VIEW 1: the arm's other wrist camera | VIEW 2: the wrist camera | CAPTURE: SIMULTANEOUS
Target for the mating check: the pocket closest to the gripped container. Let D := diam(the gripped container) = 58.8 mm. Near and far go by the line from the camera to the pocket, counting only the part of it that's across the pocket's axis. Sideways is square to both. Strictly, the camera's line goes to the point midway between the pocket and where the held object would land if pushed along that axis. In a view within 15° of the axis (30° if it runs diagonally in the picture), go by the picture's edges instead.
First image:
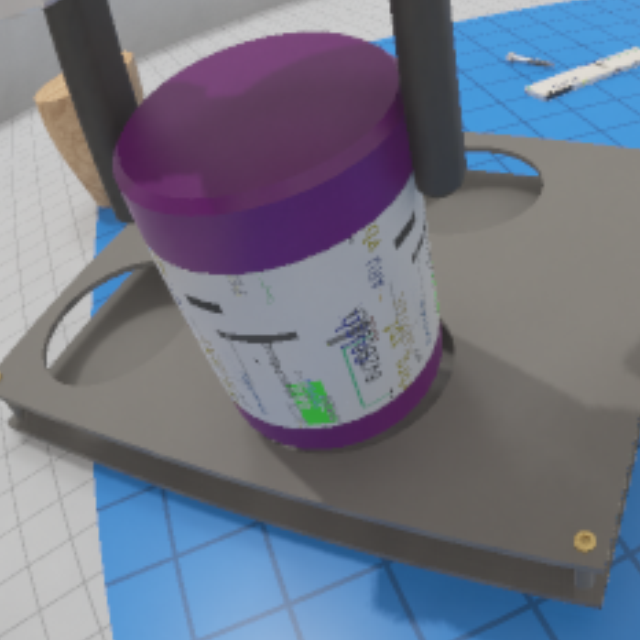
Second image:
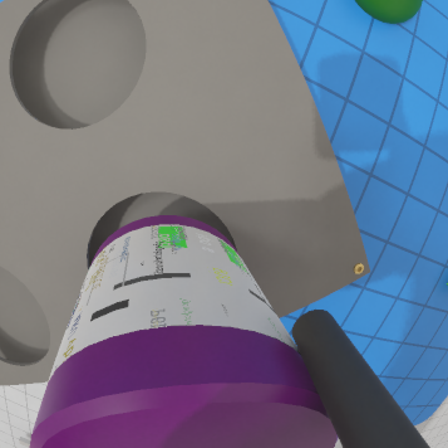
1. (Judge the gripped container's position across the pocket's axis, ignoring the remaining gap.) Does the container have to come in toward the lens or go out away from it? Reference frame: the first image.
out
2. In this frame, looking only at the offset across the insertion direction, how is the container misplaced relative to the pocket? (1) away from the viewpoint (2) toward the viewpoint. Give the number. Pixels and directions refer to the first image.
2
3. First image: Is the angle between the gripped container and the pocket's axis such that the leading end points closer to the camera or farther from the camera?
Farther
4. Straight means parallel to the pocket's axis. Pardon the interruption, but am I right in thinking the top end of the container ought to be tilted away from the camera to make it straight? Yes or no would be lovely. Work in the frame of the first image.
Yes
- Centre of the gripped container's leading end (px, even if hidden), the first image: (334, 355)
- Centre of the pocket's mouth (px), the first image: (344, 363)
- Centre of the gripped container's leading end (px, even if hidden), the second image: (167, 286)
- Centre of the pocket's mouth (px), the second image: (160, 267)
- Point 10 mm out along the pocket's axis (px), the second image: (158, 277)
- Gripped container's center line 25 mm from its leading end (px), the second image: (171, 325)
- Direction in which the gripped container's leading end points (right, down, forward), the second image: [-0.16, -0.10, 0.98]
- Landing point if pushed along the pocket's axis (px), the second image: (169, 276)
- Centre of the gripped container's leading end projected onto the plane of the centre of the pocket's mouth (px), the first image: (341, 377)
